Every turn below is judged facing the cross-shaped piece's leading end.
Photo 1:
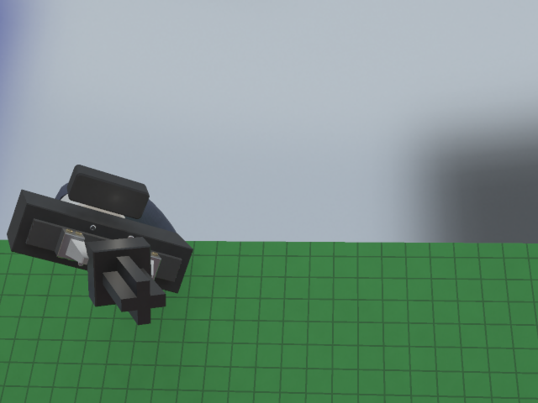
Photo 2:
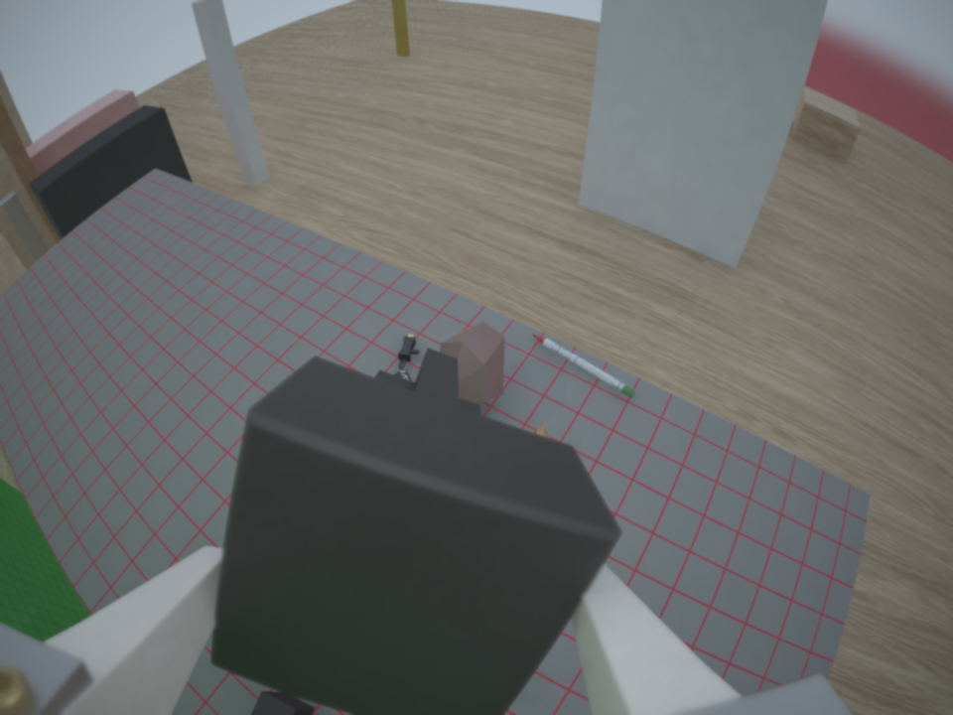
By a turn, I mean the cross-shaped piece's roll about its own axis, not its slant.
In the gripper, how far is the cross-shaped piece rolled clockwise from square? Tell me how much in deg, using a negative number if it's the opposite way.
-20.6

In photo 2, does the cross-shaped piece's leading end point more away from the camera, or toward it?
away

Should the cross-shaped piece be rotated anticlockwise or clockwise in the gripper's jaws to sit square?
clockwise
